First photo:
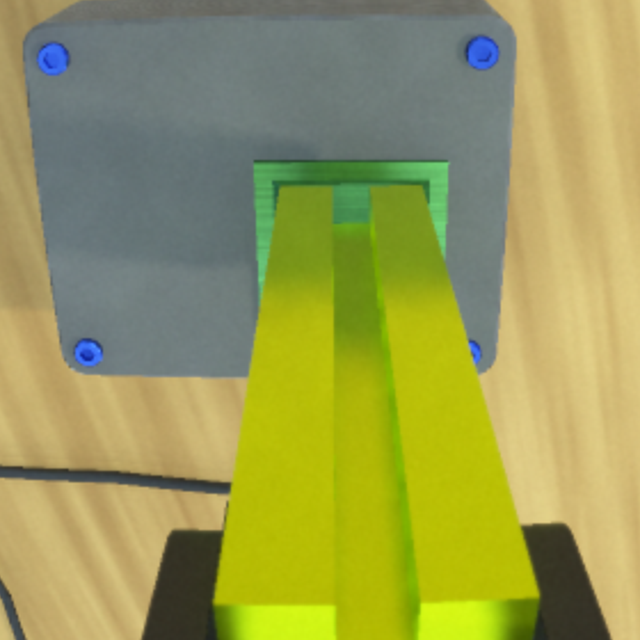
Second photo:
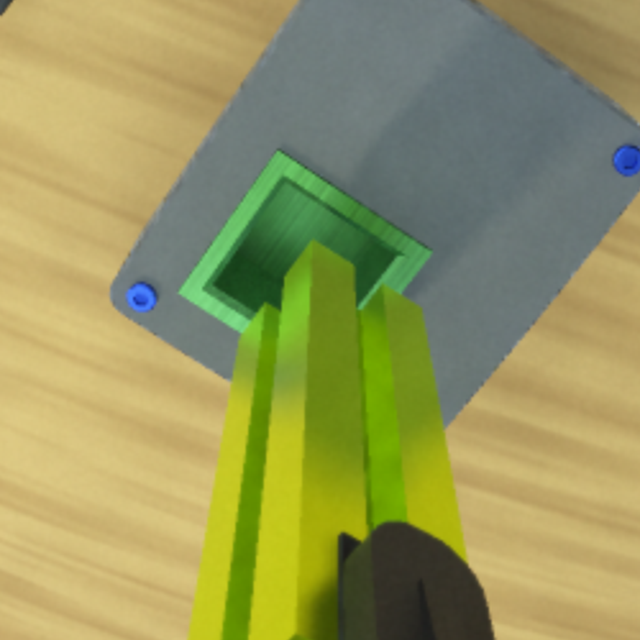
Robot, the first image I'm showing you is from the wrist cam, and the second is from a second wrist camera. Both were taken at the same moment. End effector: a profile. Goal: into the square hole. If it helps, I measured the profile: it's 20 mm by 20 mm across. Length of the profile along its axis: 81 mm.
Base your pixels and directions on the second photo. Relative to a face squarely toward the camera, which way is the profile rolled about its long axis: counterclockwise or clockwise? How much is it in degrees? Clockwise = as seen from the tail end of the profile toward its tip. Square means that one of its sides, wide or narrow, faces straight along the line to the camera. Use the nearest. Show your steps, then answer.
Across its tip, its midline runs from [275, 289] to [383, 355]
Square to the camera, that would run from [264, 322] to [395, 322]
So it's rolled about 34° clockwise
Answer: Clockwise, 34 deg
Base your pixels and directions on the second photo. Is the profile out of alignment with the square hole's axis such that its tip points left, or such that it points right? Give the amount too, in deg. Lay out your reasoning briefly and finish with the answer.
Tip at [330, 323]
50 mm back along its center line: [329, 528]
If it were straight, that would be at [318, 517]
The difference has a component of 11.7 px right
At about 9.23 px/mm, that's 11.7 / 9.23 = 1.3 mm
Its tail end leans asin(1.3 / 50) = 1° that way, so its tip points left
Answer: Left, 1 deg
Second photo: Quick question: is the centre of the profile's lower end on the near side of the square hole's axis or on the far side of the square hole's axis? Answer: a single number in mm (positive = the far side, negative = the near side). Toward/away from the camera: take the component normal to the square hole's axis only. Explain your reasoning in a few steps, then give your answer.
The second photo: tip at [330, 323], square hole at [303, 273]
The first photo: tip at [351, 251], square hole at [351, 251]
Let g be the gap along the axis, d the offset away from the second photo's camera, and s the offset to the right in the second photo
s ≈ 4.9 mm
In the second photo it looks 7.0 mm out along the axis: 0.39 g + 0.92 d - 0.03 s = 7.0
In the first photo it looks 0.0 mm out along the axis: 0.41 g - 0.43 d - 0.8 s = 0.0
Solving: g = 12.3 mm, d = 2.6 mm
Answer: 2.6
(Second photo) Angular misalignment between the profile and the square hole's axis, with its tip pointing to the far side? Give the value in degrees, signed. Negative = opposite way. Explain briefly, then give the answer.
If it were straight, the profile would be seen about 25° from end-on
It's seen about 27° from end-on
Its tail end leans 27 - 25 = 2° to the far side, so its tip points to the near side
Answer: -2
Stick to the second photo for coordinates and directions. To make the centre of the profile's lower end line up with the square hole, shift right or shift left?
Left
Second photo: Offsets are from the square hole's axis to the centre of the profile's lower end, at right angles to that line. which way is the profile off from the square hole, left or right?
right
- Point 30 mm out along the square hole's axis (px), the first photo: [353, 347]
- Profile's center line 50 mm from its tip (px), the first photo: [361, 452]
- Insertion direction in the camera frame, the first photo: [0.00, -0.36, 0.93]
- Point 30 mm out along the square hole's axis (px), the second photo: [292, 358]
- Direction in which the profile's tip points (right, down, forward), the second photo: [0.00, -0.27, 0.96]
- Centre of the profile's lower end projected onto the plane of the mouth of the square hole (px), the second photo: [331, 291]
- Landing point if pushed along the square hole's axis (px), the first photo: [350, 219]
